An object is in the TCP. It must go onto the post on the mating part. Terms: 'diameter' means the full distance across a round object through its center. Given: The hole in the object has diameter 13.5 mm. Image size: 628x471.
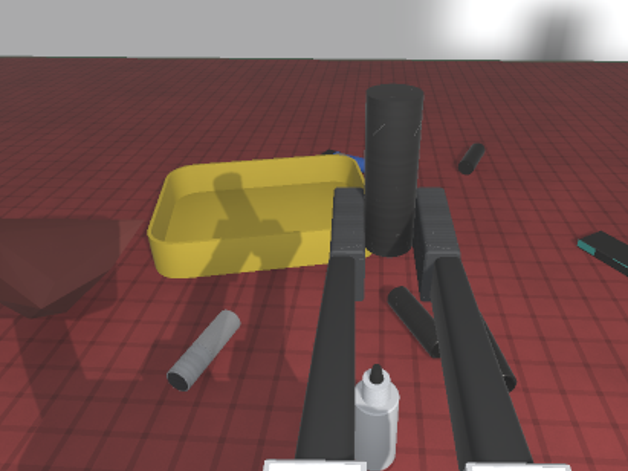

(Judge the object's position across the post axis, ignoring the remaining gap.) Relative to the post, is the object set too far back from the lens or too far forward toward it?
Too far forward toward the lens, 11.1 mm.
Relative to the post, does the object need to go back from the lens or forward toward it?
Back from the lens, 11.1 mm.
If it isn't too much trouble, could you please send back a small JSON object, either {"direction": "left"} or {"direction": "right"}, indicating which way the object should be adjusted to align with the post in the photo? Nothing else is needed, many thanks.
{"direction": "left"}
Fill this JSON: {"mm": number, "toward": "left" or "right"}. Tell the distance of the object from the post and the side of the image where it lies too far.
{"mm": 2.2, "toward": "right"}
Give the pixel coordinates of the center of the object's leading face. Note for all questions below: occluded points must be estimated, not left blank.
(387, 243)
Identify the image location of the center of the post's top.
(376, 367)
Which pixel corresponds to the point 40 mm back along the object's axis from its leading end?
(393, 123)
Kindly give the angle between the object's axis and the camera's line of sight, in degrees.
55°
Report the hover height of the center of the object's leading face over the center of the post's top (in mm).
68.2 mm
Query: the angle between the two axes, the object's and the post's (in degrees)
1°
